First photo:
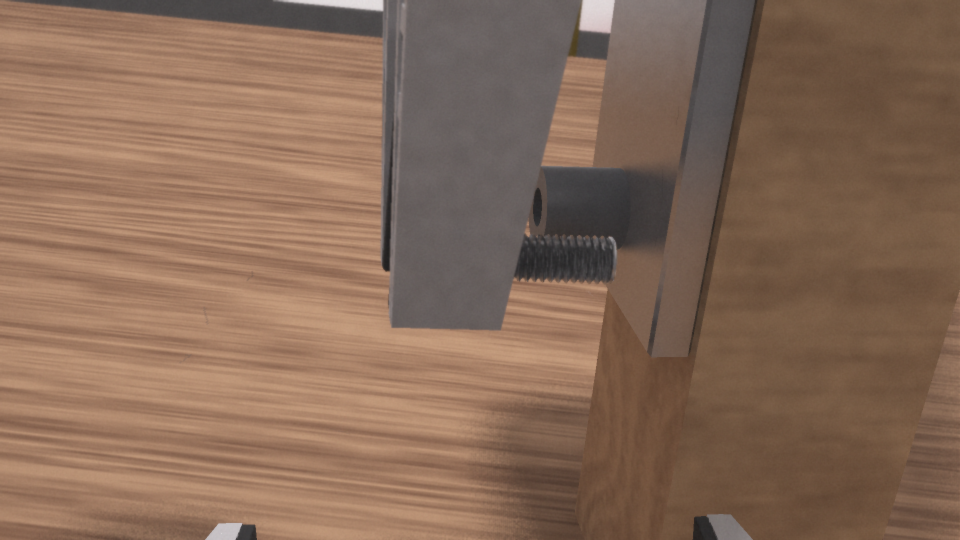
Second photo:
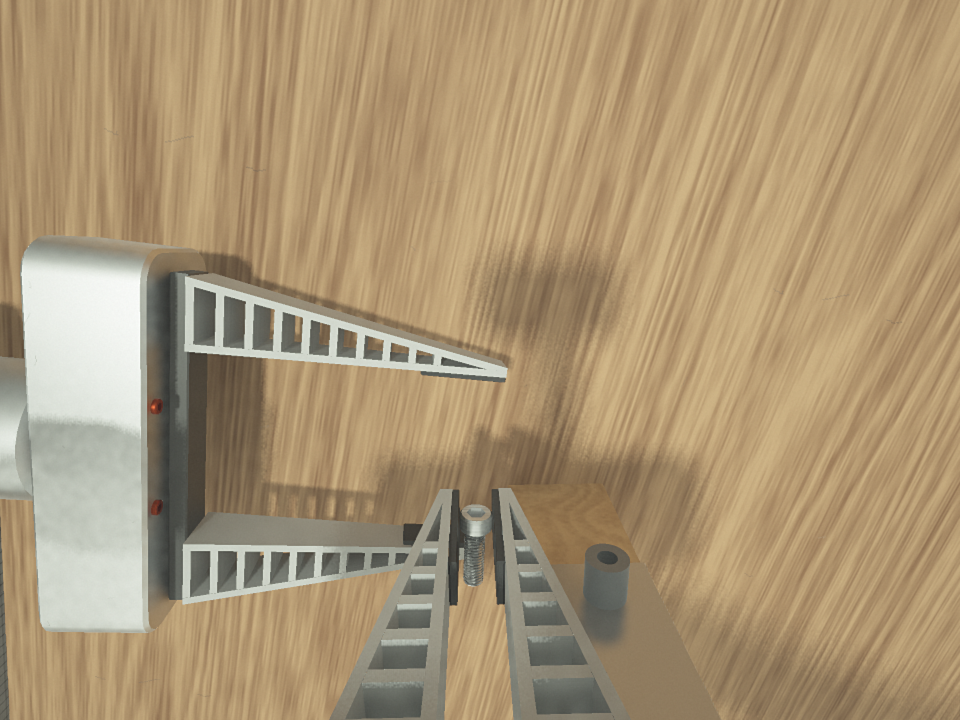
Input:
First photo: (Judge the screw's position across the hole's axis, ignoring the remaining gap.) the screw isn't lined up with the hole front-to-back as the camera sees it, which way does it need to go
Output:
back, away from the camera
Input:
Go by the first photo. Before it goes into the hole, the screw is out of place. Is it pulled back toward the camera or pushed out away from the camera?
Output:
Pulled back
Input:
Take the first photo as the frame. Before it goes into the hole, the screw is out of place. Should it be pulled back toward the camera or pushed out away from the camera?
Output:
Pushed out
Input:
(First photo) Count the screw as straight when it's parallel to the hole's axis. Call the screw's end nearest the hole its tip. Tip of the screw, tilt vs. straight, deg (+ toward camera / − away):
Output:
2.8°
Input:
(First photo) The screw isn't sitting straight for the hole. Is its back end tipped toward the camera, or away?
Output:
Away
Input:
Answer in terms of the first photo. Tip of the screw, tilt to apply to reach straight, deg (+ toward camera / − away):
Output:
-2.8°
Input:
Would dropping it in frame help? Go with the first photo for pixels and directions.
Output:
No
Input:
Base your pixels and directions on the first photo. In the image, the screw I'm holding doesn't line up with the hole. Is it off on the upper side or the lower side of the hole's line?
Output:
lower
